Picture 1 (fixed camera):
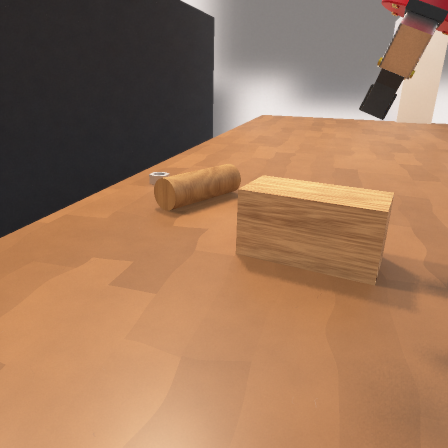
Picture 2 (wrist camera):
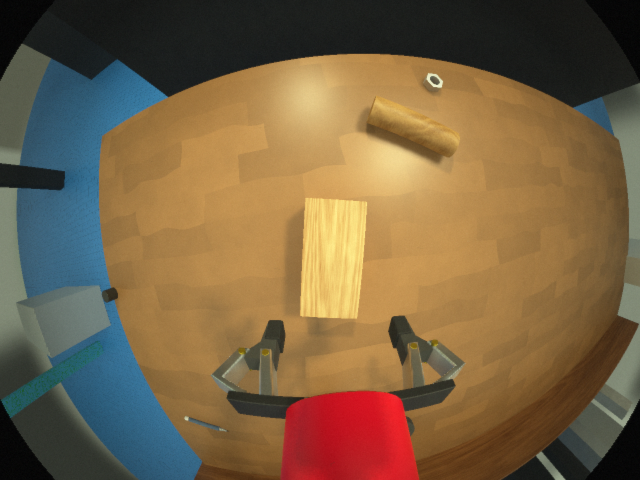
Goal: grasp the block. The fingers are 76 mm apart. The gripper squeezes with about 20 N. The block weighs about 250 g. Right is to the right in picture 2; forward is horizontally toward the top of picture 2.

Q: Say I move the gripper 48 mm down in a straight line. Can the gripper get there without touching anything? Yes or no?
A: Yes
